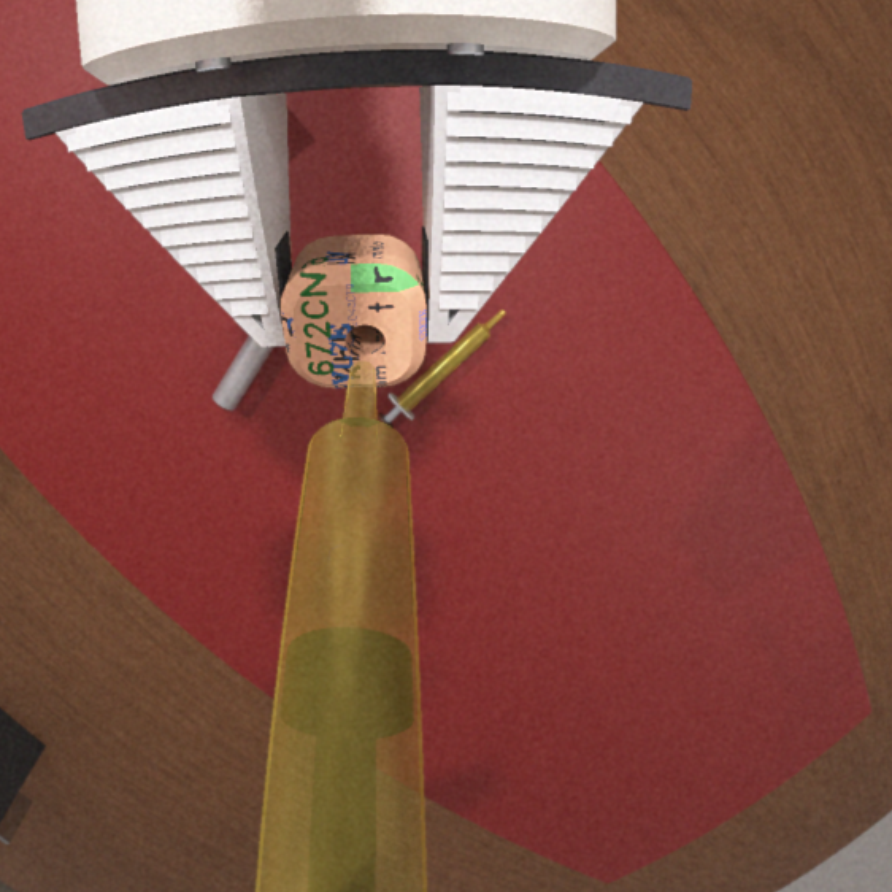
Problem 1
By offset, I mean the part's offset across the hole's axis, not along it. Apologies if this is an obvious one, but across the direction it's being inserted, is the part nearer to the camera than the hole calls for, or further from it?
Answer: nearer
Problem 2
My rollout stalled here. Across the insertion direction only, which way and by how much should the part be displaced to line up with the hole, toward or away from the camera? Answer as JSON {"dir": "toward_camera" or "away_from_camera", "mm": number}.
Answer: {"dir": "away_from_camera", "mm": 2.2}
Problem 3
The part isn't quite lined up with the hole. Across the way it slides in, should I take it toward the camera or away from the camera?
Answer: away
